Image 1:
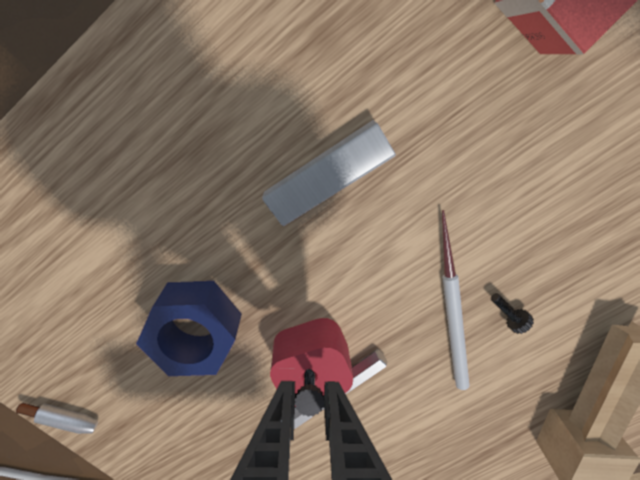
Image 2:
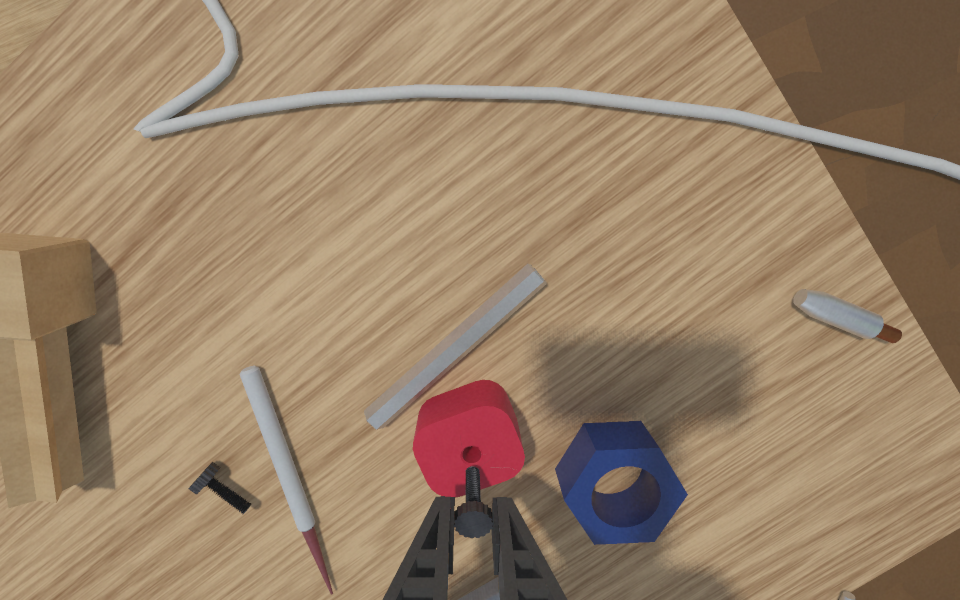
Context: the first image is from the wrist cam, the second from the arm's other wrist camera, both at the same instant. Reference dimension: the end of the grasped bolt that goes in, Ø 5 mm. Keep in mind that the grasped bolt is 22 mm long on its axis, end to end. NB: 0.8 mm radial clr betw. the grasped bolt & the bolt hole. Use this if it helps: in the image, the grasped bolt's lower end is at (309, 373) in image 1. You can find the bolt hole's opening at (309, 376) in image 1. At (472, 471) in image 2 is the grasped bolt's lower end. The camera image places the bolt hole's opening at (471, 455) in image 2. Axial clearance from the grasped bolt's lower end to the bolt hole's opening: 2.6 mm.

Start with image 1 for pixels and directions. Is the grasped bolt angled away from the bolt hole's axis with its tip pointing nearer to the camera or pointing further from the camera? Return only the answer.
Further
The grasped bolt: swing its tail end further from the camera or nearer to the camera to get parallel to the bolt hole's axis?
Further
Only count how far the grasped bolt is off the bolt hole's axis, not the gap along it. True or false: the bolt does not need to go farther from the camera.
False
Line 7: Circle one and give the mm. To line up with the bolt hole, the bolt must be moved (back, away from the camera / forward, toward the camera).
Back, away from the camera, 4.4 mm
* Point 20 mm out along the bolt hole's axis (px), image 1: (310, 411)
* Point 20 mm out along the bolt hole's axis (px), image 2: (472, 490)
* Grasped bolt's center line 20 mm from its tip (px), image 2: (473, 519)
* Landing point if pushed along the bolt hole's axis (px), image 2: (472, 467)
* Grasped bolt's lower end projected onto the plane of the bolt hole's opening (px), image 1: (309, 369)
